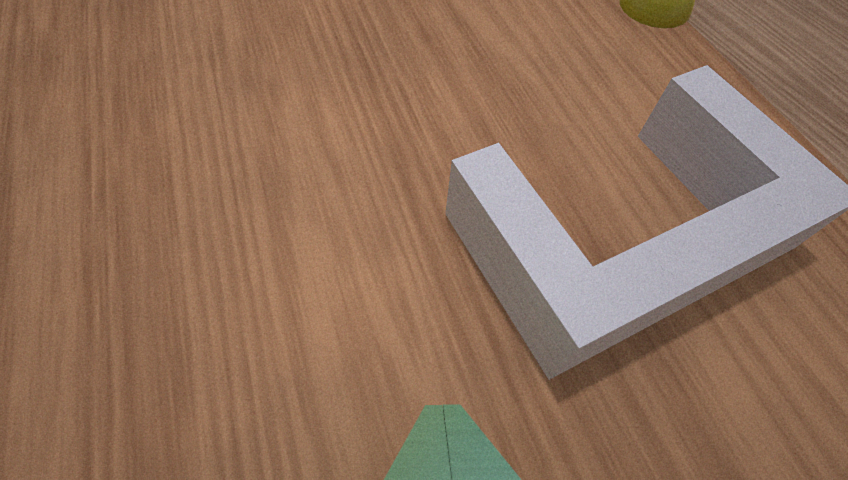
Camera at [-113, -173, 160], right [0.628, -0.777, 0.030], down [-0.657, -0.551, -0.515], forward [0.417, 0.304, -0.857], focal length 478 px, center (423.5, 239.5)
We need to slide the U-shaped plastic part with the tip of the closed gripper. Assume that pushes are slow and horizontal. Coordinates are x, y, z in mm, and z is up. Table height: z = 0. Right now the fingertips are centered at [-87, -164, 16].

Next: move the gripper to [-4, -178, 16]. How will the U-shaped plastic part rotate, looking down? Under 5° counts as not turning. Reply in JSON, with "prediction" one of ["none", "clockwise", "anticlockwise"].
{"prediction": "none"}

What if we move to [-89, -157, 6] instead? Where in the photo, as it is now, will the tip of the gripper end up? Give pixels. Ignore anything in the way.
[416, 418]

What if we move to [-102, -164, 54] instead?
[408, 449]

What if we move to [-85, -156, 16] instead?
[423, 398]
